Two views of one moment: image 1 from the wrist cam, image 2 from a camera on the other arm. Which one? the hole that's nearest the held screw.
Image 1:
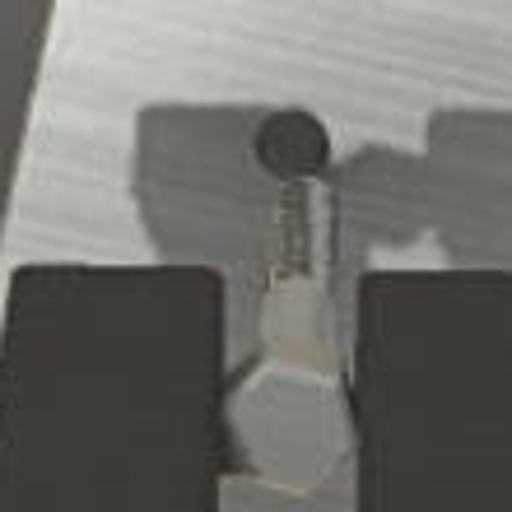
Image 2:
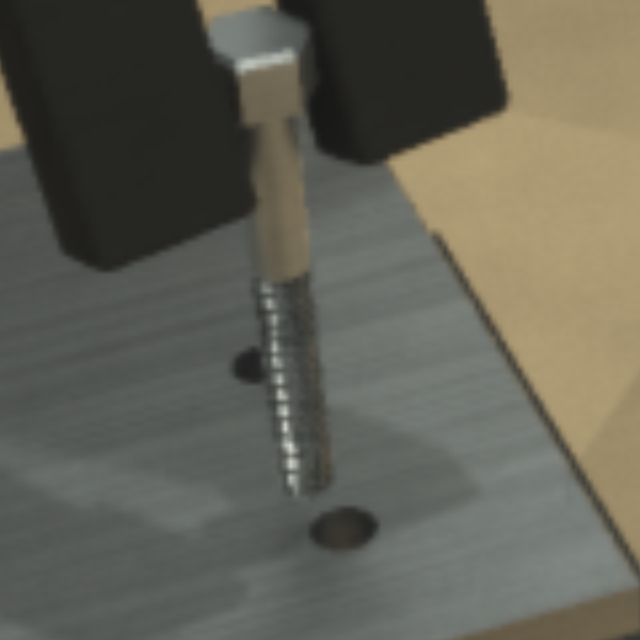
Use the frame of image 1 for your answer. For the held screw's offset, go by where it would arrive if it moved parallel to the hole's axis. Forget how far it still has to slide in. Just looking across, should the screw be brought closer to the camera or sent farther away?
closer

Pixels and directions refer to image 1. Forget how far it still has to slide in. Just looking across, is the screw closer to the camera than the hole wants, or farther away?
farther away

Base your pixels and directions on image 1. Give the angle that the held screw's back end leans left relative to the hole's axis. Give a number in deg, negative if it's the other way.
1

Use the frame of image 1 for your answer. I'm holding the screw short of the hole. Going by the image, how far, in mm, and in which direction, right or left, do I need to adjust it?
1.0 mm, left

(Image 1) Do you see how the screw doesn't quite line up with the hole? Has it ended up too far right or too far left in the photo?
It's ended up too far right.

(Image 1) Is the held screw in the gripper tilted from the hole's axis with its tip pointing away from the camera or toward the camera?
away
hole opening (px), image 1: (292, 145)
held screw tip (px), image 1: (306, 206)
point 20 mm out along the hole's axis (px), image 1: (287, 266)
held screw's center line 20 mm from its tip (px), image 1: (296, 327)
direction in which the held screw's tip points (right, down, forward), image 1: [0.04, -0.20, 0.98]
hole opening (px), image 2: (343, 529)
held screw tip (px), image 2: (306, 481)
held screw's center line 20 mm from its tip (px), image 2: (276, 228)
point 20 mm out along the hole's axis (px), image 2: (307, 278)
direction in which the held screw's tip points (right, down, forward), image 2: [0.05, 0.66, 0.75]
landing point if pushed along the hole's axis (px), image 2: (310, 511)
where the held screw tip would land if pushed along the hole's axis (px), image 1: (306, 191)
